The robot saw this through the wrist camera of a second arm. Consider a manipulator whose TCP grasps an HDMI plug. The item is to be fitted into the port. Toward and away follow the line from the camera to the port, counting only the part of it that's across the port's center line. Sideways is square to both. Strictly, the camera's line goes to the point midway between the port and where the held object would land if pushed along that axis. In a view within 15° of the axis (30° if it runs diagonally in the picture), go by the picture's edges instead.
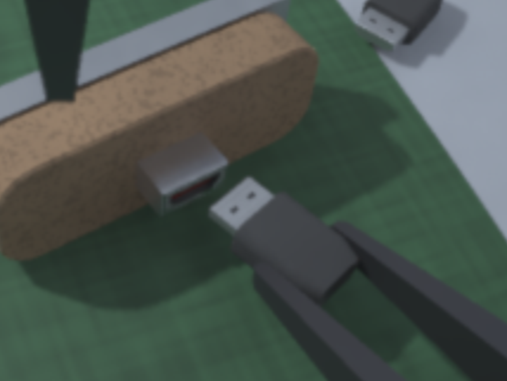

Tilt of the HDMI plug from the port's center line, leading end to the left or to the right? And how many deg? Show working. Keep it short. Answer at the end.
Leading end at [227, 198]
30 mm back along its center line: [325, 275]
If it were straight, that would be at [304, 289]
The difference has a component of 25.7 px to the right
At about 4.45 px/mm, that's 25.7 / 4.45 = 5.8 mm
Its tail end leans asin(5.8 / 30) = 11° that way, so its leading end points to the left
Final answer: 11 deg left

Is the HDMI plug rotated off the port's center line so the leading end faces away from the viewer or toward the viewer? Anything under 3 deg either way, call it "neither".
Toward

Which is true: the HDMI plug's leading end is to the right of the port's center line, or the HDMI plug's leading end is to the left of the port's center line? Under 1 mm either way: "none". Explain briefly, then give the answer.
Leading end at [227, 198], port at [194, 190]
Gap along the axis ≈ 6.1 mm
Pushed straight in, it lands at [213, 180]
Its miss has a component of 20.3 px to the right
Scale that way ≈ 4.2 px/mm
Offset = 20.3 / 4.2 = 4.8 mm
Final answer: Right
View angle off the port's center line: 62 deg
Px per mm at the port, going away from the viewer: 2.0
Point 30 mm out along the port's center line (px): [269, 281]
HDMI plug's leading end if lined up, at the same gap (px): [209, 207]
